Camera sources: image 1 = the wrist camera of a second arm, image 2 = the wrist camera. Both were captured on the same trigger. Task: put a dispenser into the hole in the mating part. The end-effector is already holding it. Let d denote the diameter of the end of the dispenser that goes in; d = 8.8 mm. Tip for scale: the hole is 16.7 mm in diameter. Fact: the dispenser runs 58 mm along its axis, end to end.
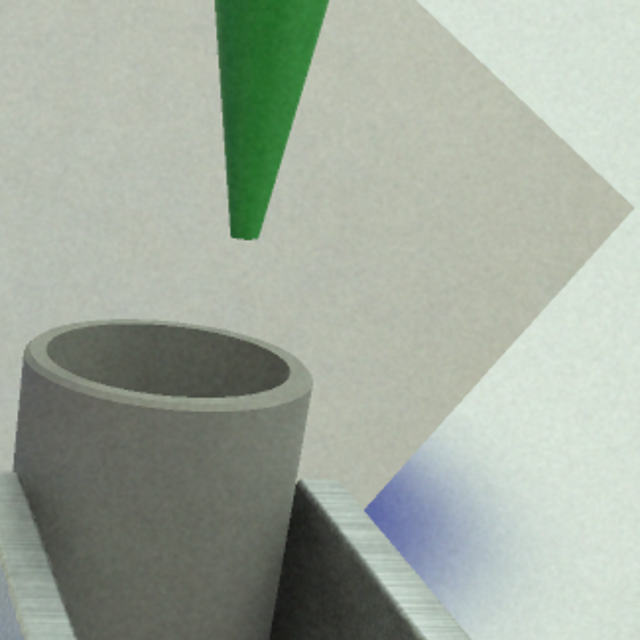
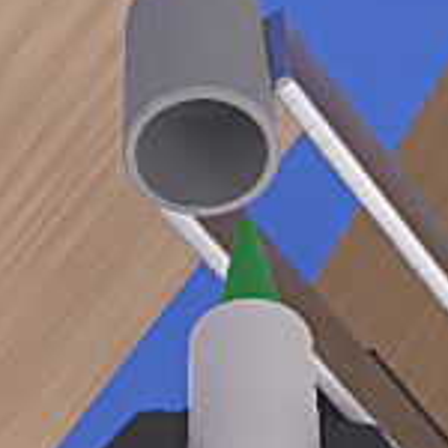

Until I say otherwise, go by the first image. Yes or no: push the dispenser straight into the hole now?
No. Move the dispenser 4.0 mm to the left and 4.4 mm away from the viewer. Then push it straight in.

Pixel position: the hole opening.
(166, 357)

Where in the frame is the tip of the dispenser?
(244, 236)

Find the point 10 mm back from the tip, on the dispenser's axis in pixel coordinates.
(262, 76)

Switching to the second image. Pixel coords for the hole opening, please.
(201, 154)

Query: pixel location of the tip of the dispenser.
(246, 222)

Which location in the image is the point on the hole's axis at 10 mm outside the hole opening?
(204, 203)

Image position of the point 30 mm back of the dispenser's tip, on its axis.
(252, 399)

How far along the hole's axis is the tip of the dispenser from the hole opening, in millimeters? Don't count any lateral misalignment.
9.9 mm

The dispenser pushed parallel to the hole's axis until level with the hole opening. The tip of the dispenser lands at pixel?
(242, 174)

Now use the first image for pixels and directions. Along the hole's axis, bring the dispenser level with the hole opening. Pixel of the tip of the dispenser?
(223, 383)

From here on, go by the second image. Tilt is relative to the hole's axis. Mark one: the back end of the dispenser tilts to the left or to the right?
left
